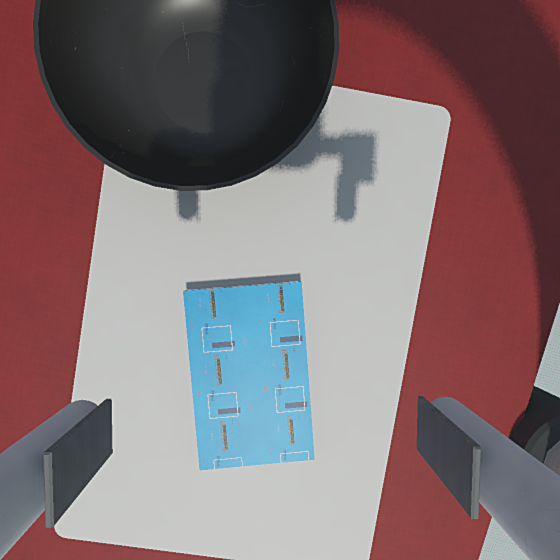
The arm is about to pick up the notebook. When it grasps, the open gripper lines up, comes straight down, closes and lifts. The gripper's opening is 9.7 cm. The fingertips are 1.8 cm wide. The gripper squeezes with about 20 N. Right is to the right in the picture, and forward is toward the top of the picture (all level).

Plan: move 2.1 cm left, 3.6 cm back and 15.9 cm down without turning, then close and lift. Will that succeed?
No.
